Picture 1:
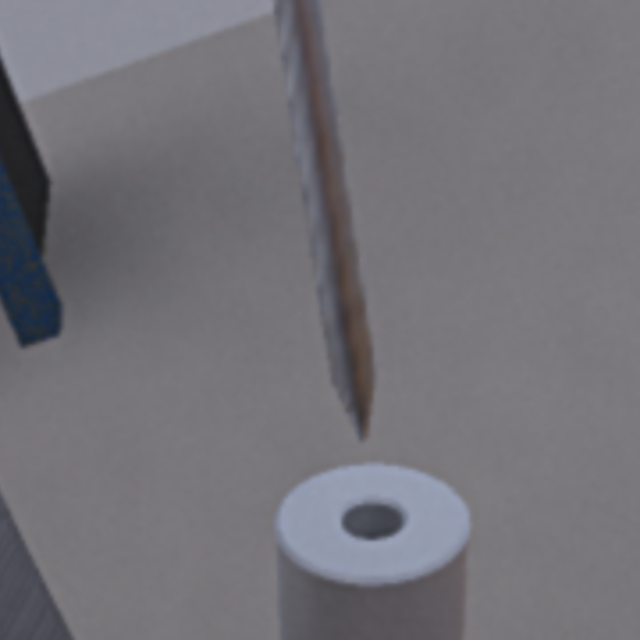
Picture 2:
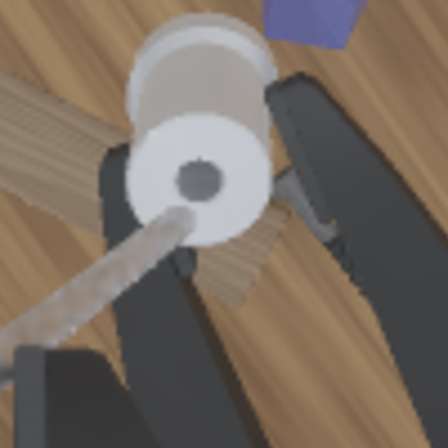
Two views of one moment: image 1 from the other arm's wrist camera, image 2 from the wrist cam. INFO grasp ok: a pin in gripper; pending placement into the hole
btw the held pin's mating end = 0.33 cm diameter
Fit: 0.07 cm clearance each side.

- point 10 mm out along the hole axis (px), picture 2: [196, 219]

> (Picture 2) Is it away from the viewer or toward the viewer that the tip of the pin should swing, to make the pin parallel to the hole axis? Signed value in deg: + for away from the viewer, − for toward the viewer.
-10

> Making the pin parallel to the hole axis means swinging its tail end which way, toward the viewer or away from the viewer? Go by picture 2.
away
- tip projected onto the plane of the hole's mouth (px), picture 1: [363, 517]
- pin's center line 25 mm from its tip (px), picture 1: [312, 104]
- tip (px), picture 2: [191, 211]

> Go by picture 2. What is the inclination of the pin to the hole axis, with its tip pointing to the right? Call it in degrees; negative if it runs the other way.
13

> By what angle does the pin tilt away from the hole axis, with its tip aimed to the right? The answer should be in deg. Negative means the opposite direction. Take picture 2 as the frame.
13
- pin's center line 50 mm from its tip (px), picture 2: [14, 349]
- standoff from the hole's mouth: 7.2 mm
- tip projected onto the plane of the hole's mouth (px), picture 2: [193, 184]

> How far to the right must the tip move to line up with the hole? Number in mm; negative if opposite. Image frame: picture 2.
0.5

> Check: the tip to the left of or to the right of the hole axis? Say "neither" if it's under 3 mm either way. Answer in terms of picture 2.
neither
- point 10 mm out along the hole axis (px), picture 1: [372, 409]
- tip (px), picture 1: [363, 440]
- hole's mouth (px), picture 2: [198, 182]
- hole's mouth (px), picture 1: [372, 517]
